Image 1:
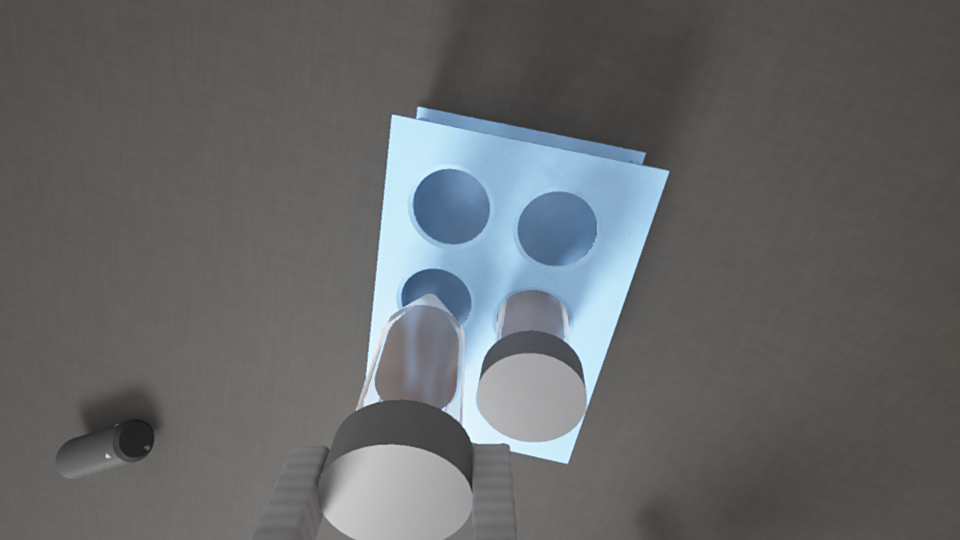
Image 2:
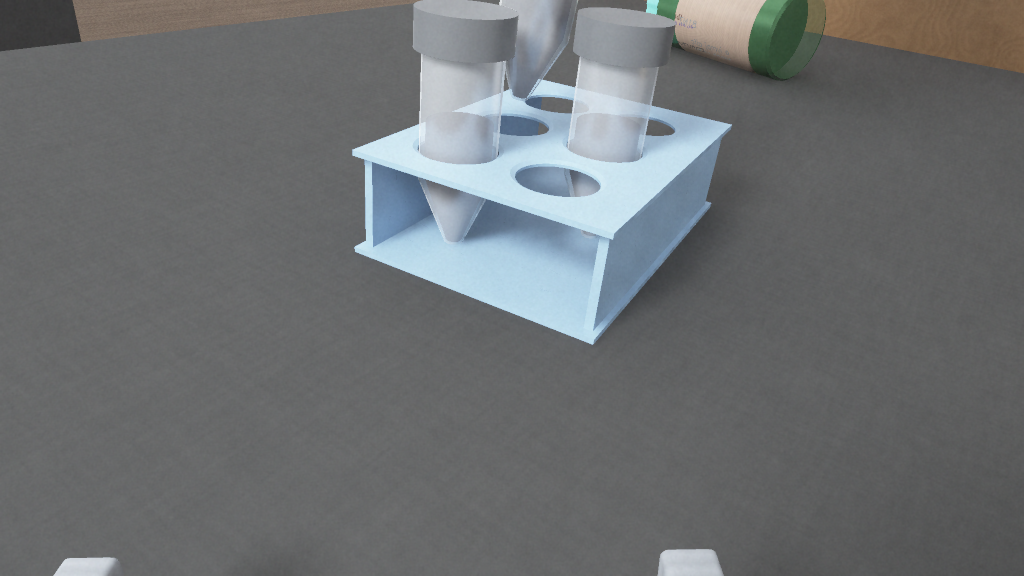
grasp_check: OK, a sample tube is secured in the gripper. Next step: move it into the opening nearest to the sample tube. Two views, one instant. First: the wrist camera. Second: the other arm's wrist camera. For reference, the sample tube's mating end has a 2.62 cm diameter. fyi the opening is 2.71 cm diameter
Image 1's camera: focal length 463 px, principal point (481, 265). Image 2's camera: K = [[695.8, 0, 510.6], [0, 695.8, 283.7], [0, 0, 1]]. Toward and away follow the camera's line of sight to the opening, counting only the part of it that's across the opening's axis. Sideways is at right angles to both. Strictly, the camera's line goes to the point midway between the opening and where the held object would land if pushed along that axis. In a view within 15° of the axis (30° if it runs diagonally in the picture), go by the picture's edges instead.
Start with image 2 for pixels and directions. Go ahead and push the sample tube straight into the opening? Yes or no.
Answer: No. Tilt the sample tube's back end 6 deg left and 6 deg farther from the camera, pivoting on its leading end. Shift the sample tube 1.3 mm left and 4.4 mm closer to the camera. Then push it straight in.
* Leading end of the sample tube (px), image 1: (430, 301)
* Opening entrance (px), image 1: (435, 302)
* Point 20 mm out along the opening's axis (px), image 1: (423, 330)
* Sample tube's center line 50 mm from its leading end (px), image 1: (412, 402)
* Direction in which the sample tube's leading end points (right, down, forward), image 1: [-0.01, -0.45, 0.90]
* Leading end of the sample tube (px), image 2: (519, 97)
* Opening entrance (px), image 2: (513, 122)
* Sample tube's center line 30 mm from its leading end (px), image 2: (536, 15)
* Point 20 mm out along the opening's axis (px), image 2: (518, 67)
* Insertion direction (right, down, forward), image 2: [-0.09, 0.86, 0.51]
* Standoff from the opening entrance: 8.3 mm
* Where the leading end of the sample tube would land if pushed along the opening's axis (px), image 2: (517, 118)
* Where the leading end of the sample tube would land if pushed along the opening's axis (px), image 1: (434, 291)

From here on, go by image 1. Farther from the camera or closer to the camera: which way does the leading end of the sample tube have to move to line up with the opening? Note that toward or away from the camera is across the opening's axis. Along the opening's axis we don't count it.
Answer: Farther

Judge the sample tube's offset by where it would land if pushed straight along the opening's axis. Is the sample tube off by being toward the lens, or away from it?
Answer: Toward the lens, 4.2 mm.

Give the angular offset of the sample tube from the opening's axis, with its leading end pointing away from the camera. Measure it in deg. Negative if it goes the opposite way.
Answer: -1

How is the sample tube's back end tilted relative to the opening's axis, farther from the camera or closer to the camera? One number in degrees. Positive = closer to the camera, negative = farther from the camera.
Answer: -1
